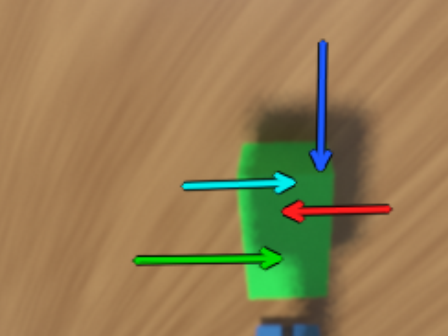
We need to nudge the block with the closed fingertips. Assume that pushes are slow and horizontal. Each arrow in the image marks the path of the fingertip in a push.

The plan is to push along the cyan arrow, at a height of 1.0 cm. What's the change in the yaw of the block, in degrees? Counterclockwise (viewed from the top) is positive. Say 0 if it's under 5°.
-44

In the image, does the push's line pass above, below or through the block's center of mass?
Above it

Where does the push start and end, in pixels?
From (185, 186) to (291, 182)
